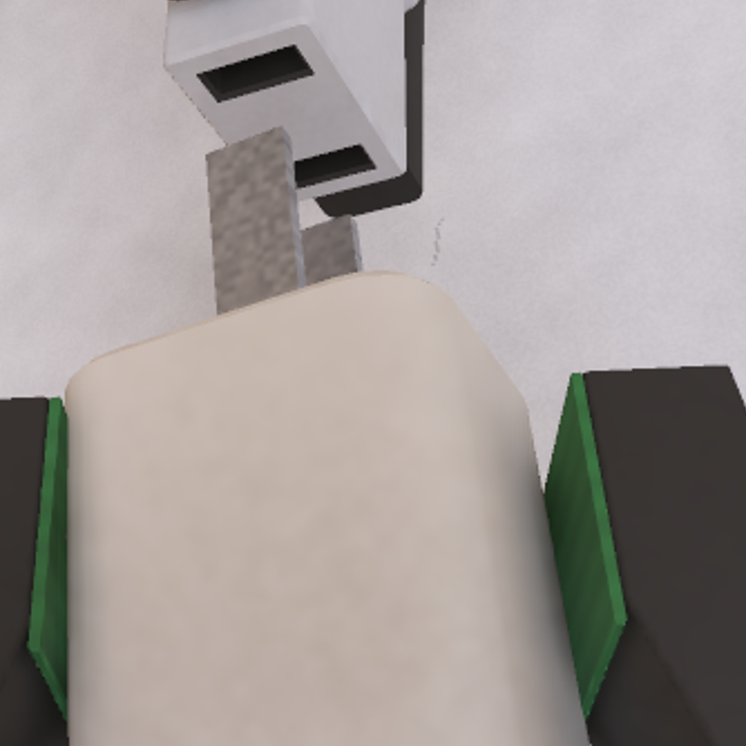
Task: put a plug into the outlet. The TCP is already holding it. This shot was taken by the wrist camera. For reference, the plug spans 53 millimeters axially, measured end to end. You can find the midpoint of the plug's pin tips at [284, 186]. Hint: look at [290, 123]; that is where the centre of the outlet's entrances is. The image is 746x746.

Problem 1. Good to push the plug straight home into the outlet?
Not yet. Swing the plug's rear end 6° to the left, pivoting on its tip. Then push it straight in.
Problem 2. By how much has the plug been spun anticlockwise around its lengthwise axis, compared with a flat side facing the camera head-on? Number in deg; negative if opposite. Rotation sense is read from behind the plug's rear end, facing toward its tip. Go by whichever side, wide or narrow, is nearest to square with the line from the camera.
22
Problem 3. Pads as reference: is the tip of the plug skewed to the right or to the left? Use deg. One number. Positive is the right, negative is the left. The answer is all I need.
-3
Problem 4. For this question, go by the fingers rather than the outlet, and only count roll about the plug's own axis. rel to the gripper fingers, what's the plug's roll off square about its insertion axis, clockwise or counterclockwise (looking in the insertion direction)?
counterclockwise
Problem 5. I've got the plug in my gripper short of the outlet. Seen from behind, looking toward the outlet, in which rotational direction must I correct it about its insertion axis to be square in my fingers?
Clockwise
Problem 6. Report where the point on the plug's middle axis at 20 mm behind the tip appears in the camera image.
[307, 414]
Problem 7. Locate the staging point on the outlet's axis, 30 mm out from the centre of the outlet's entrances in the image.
[280, 464]
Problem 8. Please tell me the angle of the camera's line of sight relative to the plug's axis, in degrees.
53
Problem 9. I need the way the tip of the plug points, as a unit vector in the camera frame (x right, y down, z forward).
[-0.09, -0.89, 0.44]
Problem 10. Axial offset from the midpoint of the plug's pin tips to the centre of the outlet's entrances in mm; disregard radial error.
6.4 mm
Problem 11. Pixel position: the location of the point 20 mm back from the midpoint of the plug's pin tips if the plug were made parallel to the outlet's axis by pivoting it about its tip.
[277, 416]
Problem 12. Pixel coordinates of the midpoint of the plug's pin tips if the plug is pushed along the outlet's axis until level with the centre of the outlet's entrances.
[286, 121]
